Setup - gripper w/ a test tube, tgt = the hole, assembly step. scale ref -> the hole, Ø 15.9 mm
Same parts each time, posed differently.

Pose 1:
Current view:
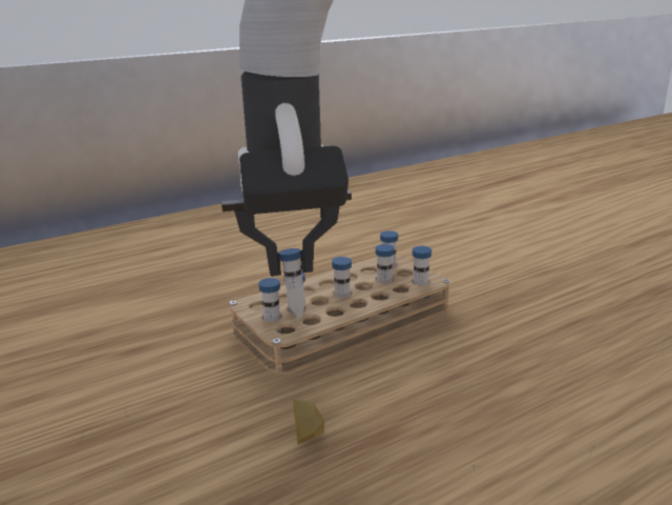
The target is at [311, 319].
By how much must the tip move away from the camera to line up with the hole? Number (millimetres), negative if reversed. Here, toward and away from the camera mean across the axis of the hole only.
2.1
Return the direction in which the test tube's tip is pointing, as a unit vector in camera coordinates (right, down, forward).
[0.12, 0.95, 0.28]

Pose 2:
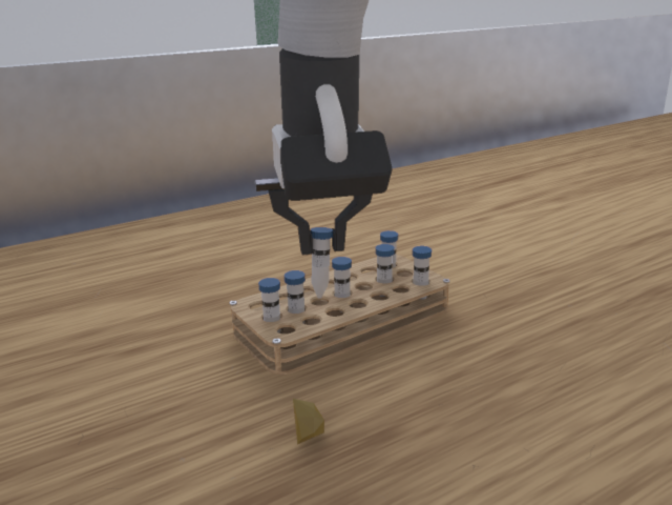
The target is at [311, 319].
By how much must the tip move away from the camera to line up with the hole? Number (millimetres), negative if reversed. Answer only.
-1.0
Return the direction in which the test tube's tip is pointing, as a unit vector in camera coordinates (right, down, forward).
[-0.04, 0.96, 0.29]

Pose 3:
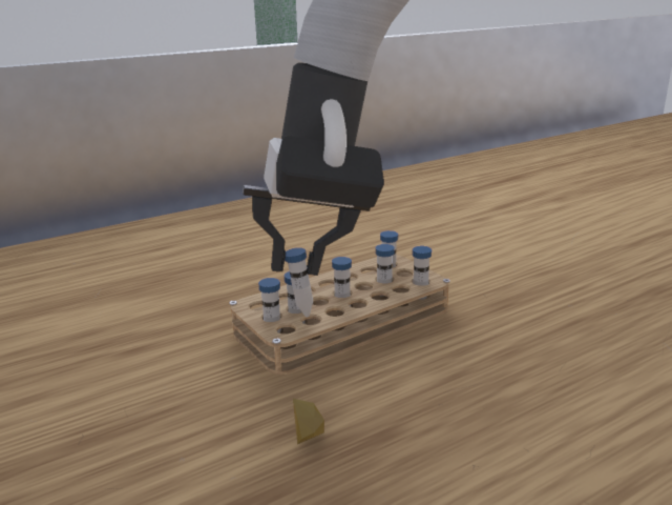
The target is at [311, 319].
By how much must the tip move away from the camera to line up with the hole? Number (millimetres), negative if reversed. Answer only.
2.8
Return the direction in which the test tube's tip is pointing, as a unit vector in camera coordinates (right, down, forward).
[0.16, 0.92, 0.37]

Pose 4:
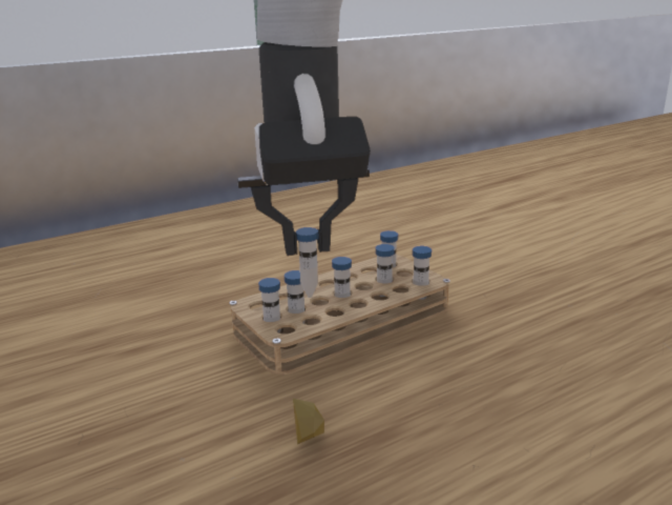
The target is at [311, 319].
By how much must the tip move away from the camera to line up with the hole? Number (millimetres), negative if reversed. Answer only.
0.0
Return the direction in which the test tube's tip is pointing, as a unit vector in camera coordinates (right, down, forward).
[0.03, 0.92, 0.40]

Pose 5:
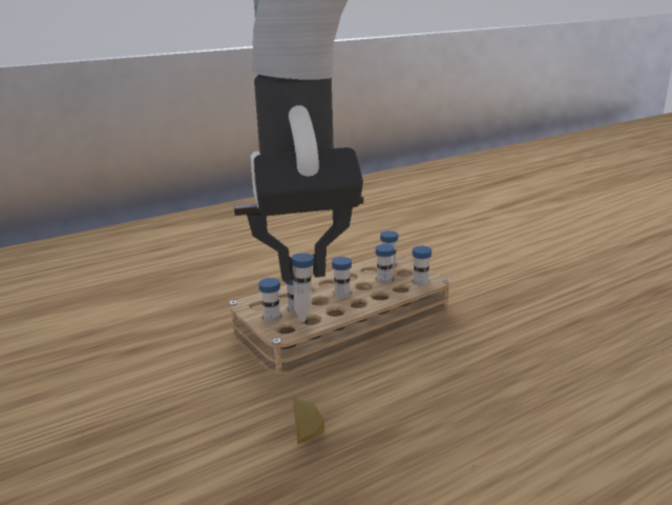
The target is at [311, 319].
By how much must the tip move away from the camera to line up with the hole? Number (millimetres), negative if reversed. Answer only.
2.3
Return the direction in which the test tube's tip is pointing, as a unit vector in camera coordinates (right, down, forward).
[-0.02, 0.92, 0.39]

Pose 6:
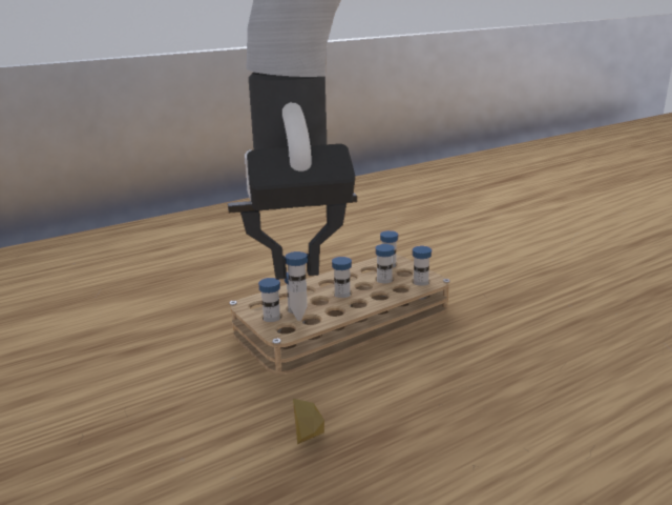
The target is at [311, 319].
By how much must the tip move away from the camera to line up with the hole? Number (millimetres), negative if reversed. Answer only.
1.6
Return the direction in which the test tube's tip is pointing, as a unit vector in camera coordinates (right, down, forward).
[0.02, 0.93, 0.36]
